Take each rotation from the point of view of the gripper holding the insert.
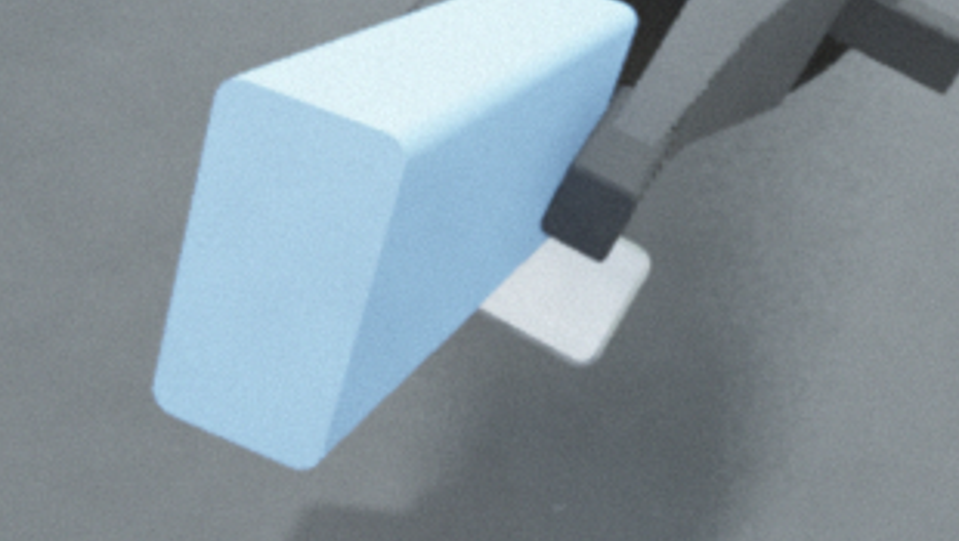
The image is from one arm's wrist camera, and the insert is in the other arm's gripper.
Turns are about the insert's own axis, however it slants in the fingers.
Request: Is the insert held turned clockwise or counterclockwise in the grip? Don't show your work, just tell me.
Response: clockwise
